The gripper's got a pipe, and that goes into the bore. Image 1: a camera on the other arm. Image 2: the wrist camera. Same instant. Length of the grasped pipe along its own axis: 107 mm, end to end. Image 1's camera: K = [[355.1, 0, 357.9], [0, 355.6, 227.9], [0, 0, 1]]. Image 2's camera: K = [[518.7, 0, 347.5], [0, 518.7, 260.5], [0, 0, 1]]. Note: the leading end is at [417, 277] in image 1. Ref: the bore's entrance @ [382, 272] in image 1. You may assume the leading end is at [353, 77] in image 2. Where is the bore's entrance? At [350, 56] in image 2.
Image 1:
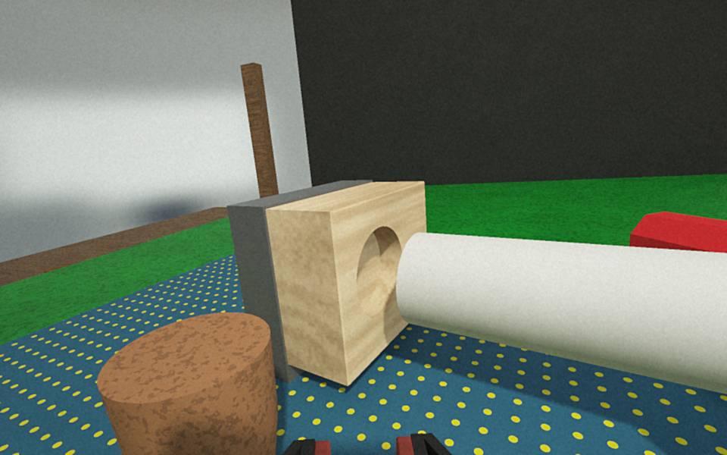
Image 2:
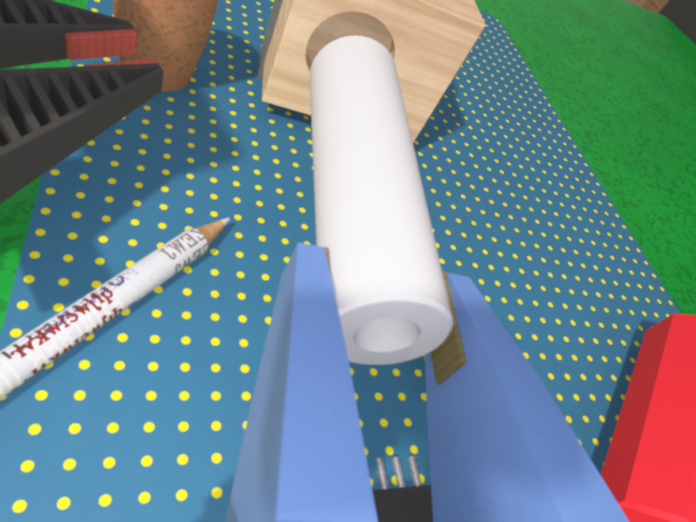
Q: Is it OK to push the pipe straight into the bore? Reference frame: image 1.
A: Yes. It's lined up and straight, so push it straight in.
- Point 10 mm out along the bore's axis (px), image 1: [406, 275]
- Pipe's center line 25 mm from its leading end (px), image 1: [491, 288]
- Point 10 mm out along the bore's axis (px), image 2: [352, 70]
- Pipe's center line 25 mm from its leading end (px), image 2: [358, 119]
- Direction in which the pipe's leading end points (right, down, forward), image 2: [-0.07, -0.78, 0.62]
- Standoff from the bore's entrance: 14.0 mm
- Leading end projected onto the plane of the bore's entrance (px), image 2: [350, 56]
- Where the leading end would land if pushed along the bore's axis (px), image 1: [382, 272]
